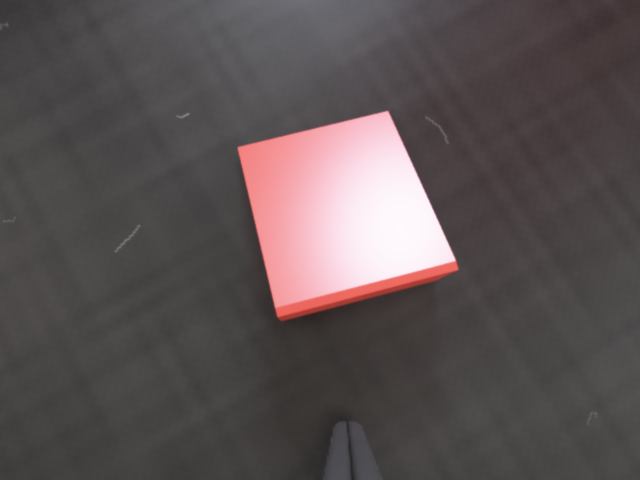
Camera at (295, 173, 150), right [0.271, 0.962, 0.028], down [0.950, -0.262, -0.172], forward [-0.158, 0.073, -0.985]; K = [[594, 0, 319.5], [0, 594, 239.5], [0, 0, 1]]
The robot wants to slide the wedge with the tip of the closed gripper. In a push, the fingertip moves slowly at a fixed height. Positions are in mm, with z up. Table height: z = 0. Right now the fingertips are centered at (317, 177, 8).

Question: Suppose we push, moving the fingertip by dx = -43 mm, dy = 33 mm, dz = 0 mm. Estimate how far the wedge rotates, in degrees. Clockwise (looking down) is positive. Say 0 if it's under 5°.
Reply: -31

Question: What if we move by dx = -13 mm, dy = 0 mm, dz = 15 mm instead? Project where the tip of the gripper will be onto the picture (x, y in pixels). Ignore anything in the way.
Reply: (335, 379)

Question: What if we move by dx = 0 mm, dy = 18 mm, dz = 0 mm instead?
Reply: (420, 408)

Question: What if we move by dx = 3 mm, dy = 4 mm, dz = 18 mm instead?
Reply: (378, 453)

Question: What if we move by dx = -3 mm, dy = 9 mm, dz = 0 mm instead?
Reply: (380, 408)
